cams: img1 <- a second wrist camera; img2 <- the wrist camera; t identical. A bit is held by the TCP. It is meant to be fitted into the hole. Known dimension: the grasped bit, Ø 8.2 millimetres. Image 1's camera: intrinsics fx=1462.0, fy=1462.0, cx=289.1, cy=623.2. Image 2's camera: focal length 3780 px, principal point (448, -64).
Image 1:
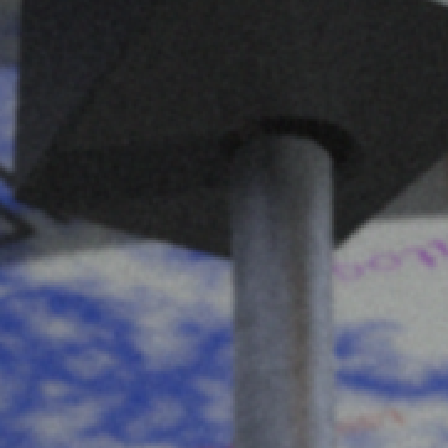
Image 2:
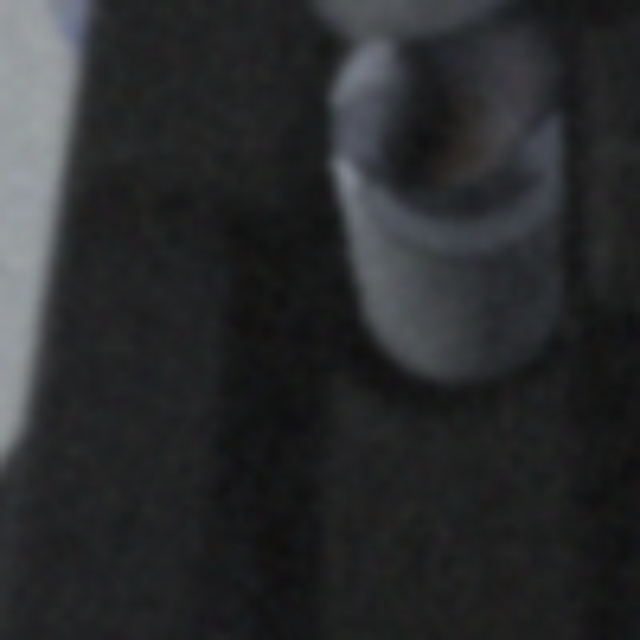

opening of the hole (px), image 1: (289, 159)
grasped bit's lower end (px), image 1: (281, 156)
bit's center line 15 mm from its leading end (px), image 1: (283, 321)
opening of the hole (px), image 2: (447, 263)
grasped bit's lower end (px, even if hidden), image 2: (465, 282)
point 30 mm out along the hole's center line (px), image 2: (442, 111)
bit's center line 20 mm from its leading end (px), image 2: (461, 195)
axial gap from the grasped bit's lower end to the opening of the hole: 0.2 mm
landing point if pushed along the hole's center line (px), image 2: (465, 283)
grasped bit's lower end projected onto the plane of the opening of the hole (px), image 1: (281, 154)
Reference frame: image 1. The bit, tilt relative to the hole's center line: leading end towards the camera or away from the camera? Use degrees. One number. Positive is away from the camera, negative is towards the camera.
0
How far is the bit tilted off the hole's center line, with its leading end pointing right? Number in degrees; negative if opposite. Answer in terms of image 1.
0
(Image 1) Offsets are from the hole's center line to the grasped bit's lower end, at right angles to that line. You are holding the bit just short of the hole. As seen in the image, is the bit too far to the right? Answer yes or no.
No
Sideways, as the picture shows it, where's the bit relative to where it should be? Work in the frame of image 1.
Too far left
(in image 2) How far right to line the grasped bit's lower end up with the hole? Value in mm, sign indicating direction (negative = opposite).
-0.7
